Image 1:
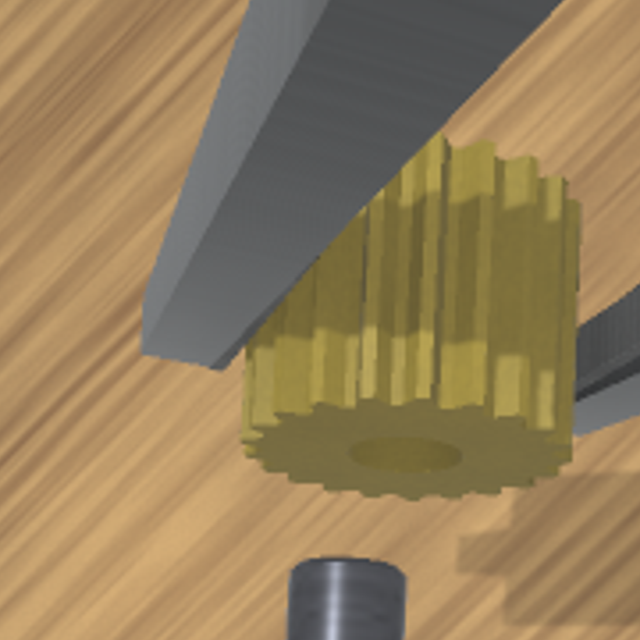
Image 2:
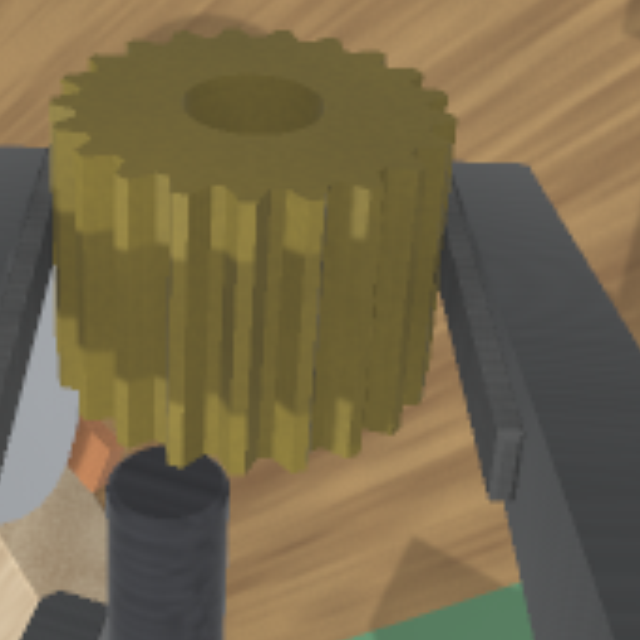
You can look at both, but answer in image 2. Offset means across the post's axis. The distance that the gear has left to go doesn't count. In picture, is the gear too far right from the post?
Yes
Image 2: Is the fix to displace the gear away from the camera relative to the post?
No
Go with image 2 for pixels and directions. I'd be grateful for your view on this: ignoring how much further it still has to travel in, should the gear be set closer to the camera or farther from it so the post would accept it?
closer
